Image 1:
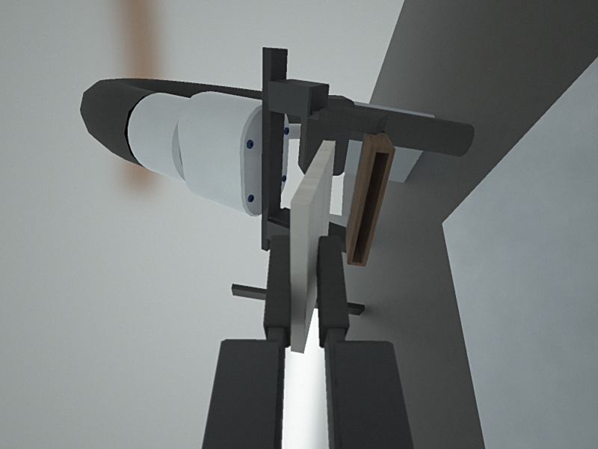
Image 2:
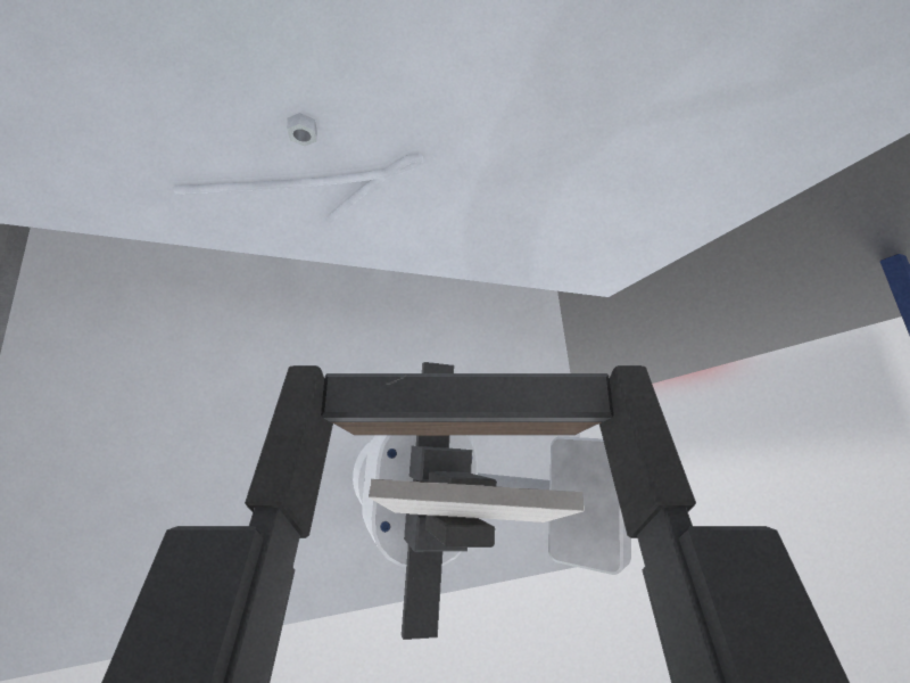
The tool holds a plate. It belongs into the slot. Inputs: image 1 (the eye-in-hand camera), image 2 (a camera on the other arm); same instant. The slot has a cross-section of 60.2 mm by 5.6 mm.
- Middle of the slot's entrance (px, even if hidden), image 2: (464, 417)
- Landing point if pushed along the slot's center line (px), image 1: (325, 203)
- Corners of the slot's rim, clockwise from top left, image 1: (376, 151), (389, 153), (362, 263), (351, 262)
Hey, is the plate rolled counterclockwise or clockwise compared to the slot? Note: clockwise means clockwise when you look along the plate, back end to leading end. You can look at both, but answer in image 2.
Counterclockwise
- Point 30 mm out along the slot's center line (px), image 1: (376, 251)
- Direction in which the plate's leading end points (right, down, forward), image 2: [0.00, -0.43, -0.90]
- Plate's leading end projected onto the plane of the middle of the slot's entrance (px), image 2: (476, 494)
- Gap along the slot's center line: 0.6 mm
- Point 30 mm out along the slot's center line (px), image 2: (462, 431)
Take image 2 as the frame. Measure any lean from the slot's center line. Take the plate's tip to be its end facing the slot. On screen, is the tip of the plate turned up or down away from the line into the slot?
up
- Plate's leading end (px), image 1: (325, 203)
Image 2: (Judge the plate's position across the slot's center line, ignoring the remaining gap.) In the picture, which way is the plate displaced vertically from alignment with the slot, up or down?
Down
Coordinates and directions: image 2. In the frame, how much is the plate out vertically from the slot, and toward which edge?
21.2 mm, toward the bottom edge
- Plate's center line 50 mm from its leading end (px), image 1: (304, 271)
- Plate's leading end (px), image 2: (475, 494)
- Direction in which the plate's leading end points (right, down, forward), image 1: [0.21, -0.50, 0.84]
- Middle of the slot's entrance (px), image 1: (368, 214)
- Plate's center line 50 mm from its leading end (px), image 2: (470, 508)
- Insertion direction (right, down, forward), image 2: [0.00, -0.33, -0.95]
